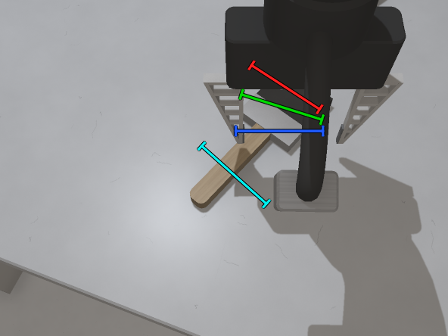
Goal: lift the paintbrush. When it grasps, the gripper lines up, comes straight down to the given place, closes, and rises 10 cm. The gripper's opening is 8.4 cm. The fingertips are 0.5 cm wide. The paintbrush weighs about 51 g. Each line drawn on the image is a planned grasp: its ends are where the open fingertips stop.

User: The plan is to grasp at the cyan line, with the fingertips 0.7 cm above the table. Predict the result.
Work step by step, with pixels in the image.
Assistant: Open fingertips: (201, 146) and (266, 203)
Way in: clear.
The fingers overlap it by 0.5 cm from their tips.
Width at the pads: 1.8 cm
Once gripped, the pads press on it about 10° from head-on.
Weight: about 51 g
Center of mass: (267, 126), 6.0 cm horizontally from the middle of where it's gripped
The pads can hold that.
Answer: It's held firmly, and lifts cleanly.
